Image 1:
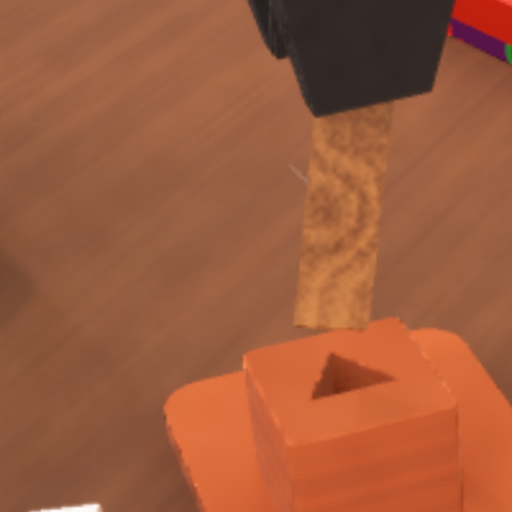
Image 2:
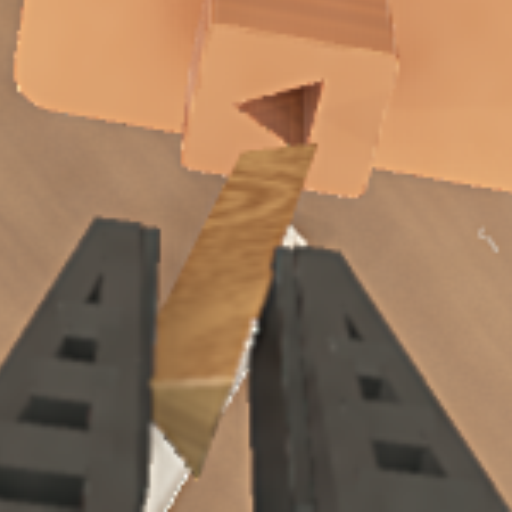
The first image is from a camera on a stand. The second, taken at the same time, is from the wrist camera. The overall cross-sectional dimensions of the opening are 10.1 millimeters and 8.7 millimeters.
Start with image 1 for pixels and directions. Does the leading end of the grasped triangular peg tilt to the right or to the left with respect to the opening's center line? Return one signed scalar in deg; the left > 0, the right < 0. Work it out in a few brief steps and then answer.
Leading end at [327, 324]
20 mm back along its center line: [346, 142]
If it were straight, that would be at [308, 158]
The difference has a component of 39.4 px to the right
At about 9.57 px/mm, that's 39.4 / 9.57 = 4.1 mm
Its back end leans asin(4.1 / 20) = 12° that way, so its leading end points to the left
Answer: 12
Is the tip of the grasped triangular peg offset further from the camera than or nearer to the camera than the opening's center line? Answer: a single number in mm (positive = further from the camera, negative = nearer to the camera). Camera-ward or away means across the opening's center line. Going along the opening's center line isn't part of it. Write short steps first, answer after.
Image 1: leading end at [327, 324], opening at [346, 376]
Image 2: leading end at [284, 169], opening at [288, 115]
Let g be the gap along the axis, d the offset away from image 1's camera, and s the offset to the right in image 1
s ≈ -1.5 mm
In image 1 it looks 5.8 mm out along the axis: 0.85 g + 0.53 d = 5.8
In image 2 it looks -0.5 mm across the axis (right is positive): -0.9 d + 0.44 s = -0.5
Solving: g = 6.9 mm, d = -0.2 mm
Answer: -0.2
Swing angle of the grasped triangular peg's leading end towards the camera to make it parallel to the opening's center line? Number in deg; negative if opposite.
-17
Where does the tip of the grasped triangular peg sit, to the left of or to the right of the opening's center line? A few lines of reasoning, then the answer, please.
Leading end at [327, 324], opening at [346, 376]
Gap along the axis ≈ 6.9 mm
Pushed straight in, it lands at [333, 378]
Its miss has a component of 13.3 px to the left
Scale that way ≈ 9.06 px/mm
Offset = 13.3 / 9.06 = 1.5 mm
Answer: left
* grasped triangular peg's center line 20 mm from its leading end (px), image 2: [249, 255]
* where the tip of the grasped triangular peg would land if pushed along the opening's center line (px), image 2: [283, 125]
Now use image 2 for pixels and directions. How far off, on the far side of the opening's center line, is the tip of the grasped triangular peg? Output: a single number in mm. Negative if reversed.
1.4
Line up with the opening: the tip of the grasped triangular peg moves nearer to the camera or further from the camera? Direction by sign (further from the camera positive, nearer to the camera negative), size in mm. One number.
-1.4
